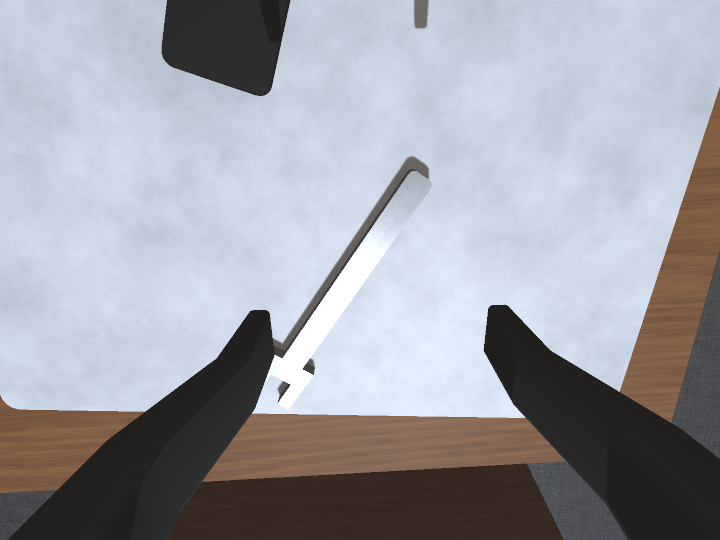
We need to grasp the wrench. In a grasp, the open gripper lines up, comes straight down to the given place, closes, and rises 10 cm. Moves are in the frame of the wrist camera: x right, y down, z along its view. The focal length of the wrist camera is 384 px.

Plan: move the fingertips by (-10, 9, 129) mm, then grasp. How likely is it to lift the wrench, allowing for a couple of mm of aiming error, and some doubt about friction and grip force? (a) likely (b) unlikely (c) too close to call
b

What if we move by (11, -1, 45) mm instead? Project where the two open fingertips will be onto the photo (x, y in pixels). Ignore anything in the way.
(318, 315) and (478, 311)

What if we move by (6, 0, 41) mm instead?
(306, 319) and (470, 315)
